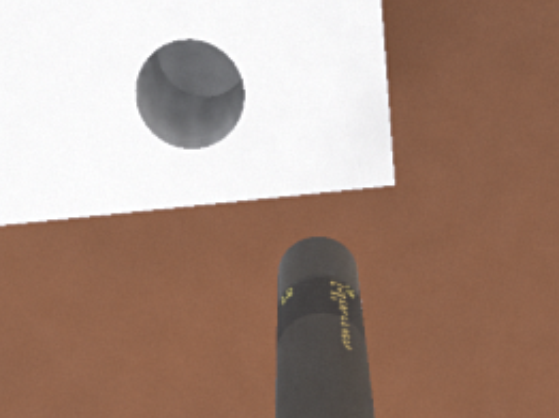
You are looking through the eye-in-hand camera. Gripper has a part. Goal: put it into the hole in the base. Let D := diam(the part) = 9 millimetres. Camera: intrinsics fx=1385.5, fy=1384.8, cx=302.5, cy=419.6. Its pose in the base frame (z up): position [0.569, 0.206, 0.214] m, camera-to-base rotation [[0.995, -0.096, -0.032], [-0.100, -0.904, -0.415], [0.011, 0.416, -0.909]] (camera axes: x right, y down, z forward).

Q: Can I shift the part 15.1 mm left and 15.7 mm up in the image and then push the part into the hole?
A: No. Tilt the part's tail end 3° up in the image, pivoting on its leading end. Then make that move, and slide it straight in.
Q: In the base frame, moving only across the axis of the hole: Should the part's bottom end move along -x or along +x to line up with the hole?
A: -x
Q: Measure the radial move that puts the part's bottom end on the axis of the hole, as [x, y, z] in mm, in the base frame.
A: [-13.5, 17.1, 0.0]
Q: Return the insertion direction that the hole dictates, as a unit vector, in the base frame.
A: [0.00, 0.00, -1.00]
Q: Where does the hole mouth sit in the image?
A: (190, 95)
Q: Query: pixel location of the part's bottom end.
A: (317, 270)
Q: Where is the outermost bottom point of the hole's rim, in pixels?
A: (191, 149)
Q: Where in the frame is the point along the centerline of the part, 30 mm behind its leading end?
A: (323, 388)
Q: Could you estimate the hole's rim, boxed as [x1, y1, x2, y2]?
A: [135, 38, 245, 149]
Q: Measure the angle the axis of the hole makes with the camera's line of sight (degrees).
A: 12°
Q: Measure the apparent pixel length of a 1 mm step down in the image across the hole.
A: 8.3
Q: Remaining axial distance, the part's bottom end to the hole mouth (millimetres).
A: Unclear from nearly end-on: probably 16 to 34 mm. A look from the side would settle it.
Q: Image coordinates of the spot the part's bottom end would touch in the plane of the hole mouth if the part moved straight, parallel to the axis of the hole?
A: (314, 219)
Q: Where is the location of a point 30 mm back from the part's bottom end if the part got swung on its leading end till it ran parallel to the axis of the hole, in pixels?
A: (324, 373)
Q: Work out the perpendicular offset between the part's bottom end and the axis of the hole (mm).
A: 21.8 mm
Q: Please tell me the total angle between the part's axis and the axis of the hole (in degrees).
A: 3°
